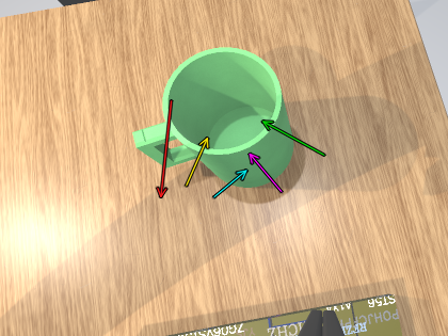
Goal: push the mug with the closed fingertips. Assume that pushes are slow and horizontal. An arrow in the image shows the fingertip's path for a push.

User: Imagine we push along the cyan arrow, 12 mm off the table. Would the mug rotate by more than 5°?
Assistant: Yes.
